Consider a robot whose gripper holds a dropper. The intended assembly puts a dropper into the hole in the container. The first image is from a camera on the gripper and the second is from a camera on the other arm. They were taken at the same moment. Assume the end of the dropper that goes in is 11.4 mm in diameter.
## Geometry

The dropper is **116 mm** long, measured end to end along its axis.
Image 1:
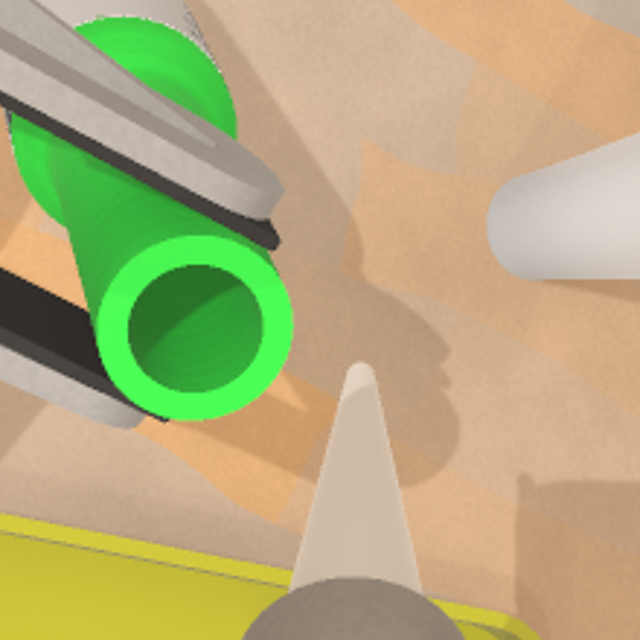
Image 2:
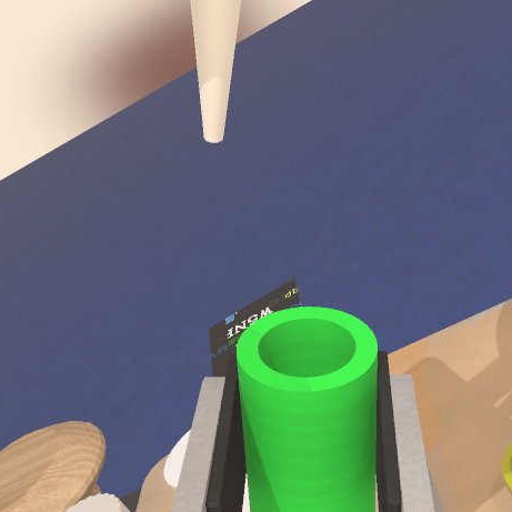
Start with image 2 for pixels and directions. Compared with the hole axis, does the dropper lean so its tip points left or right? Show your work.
Tip at (213, 137)
10 mm back along its center line: (214, 63)
If it were straight, that would be at (206, 56)
The difference has a component of 8.4 px right
At about 8.85 px/mm, that's 8.4 / 8.85 = 0.9 mm
Its rear end leans asin(0.9 / 10) = 5° that way, so its tip points left
Answer: left
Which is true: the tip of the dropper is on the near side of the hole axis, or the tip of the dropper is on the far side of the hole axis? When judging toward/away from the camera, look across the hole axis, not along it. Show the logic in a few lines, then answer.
Image 2: tip at (213, 137), hole at (307, 346)
Image 1: tip at (360, 374), hole at (195, 329)
Let g be the gap along the axis, d the offset away from image 2's camera, and s the offset to the right in image 2
s ≈ -10.0 mm
In image 2 it looks 25.5 mm out along the axis: 0.8 g + 0.6 d + 0.03 s = 25.5
In image 1 it looks 11.7 mm across the axis (right is positive): 0.71 d - 0.7 s = 11.7
Solving: g = 27.3 mm, d = 6.6 mm
Answer: far side
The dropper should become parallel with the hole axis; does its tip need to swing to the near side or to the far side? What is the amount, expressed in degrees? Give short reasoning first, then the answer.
Tip at (213, 137)
10 mm back along its center line: (214, 63)
If it were straight, that would be at (206, 56)
The difference has a component of 5.2 px to the near side
At about 3.06 px/mm, that's 5.2 / 3.06 = 1.7 mm
Its rear end leans asin(1.7 / 10) = 10° that way, so its tip points to the far side
Answer: near side, 10 degrees
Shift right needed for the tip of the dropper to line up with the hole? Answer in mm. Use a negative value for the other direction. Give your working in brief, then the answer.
Tip at (213, 137), hole at (307, 346)
Gap along the axis ≈ 27.2 mm
Pushed straight in, it lands at (230, 322)
Its miss has a component of 75.0 px left
Scale that way ≈ 7.53 px/mm
Offset = 75.0 / 7.53 = 10.0 mm
Answer: 10.0
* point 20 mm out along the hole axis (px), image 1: (225, 413)
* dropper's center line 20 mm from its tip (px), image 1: (358, 475)
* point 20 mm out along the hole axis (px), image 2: (302, 211)
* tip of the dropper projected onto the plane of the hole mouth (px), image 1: (306, 264)
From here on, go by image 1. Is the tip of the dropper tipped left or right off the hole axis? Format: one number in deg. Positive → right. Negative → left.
11
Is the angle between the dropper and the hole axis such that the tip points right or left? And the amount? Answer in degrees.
right, 11 degrees
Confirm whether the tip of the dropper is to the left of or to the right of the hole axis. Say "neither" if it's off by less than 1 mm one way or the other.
right
